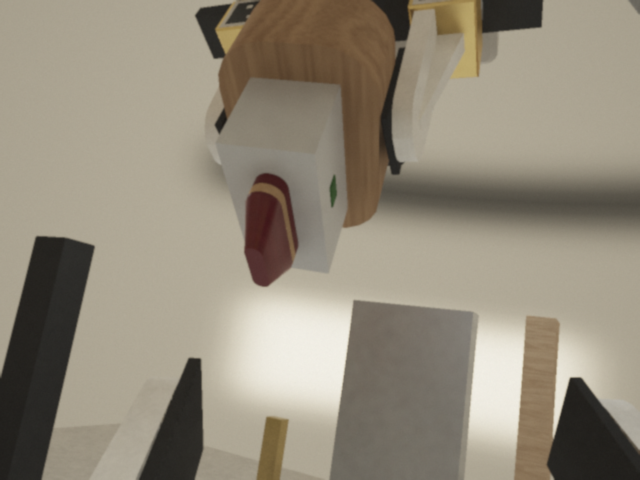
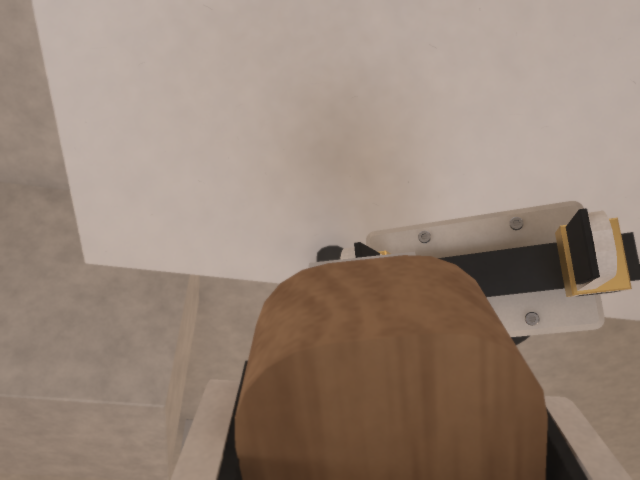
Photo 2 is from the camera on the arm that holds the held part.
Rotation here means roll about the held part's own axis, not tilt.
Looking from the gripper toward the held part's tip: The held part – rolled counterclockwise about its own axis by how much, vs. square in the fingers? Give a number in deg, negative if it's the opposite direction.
10
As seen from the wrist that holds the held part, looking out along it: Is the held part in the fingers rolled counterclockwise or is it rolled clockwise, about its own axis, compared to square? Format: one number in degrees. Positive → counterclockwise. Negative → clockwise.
10
